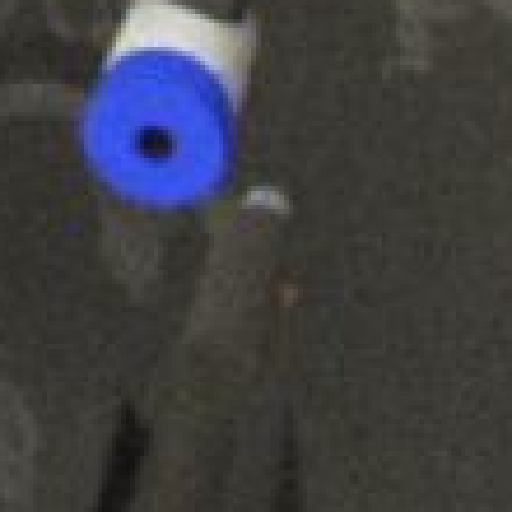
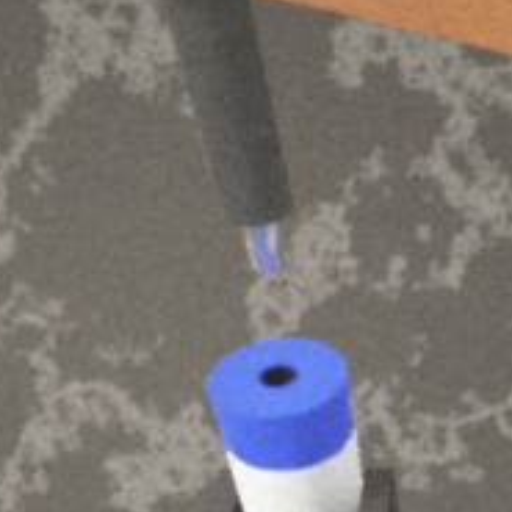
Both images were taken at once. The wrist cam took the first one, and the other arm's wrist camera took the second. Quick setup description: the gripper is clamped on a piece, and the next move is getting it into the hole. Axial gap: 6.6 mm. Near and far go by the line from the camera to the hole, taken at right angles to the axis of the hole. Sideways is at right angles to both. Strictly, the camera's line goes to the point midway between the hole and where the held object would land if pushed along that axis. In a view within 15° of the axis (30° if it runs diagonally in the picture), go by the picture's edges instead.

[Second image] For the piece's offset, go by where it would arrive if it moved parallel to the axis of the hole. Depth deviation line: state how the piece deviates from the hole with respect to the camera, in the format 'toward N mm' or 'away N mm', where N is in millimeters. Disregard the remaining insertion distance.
away 12.9 mm

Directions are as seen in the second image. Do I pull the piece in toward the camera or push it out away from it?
Pull it in toward the camera, 12.9 mm.

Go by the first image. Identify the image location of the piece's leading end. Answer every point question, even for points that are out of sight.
(266, 205)

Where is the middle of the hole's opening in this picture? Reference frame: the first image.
(153, 143)

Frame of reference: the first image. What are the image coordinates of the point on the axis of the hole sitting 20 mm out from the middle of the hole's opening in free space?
(117, 247)

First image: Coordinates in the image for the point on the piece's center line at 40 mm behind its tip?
(203, 445)

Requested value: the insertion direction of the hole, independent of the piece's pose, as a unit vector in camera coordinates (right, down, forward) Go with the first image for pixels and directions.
[0.00, -0.67, 0.74]

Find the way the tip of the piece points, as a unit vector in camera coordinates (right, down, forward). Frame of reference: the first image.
[0.01, -0.64, 0.77]

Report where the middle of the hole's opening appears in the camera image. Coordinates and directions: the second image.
(278, 375)

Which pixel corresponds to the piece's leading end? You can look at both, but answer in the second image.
(271, 265)

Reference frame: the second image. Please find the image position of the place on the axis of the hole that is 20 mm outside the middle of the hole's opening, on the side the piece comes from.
(240, 199)

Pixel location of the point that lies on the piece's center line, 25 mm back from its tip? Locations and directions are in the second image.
(212, 23)

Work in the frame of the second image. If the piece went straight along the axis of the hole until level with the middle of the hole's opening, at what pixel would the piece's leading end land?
(281, 315)

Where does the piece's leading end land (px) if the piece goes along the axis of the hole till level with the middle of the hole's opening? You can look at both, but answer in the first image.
(272, 172)
